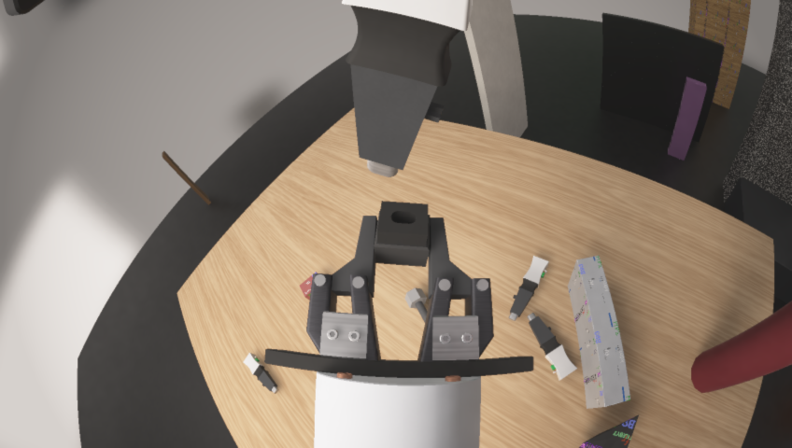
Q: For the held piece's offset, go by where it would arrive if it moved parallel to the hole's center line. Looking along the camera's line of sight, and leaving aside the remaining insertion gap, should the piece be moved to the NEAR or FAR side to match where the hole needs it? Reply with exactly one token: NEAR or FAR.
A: FAR
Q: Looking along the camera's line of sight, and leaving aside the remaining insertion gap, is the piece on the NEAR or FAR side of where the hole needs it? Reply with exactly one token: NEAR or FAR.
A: NEAR
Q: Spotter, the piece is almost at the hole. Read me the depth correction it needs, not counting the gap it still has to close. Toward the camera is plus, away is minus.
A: -3.3 mm
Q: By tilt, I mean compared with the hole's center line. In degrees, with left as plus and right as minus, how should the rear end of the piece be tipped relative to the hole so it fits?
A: +7°
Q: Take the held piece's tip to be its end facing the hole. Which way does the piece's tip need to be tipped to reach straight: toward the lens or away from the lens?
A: Toward the lens, by 9°.
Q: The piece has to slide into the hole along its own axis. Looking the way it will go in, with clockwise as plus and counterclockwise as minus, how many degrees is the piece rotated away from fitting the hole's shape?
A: +10°
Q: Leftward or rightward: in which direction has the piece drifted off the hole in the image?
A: Leftward
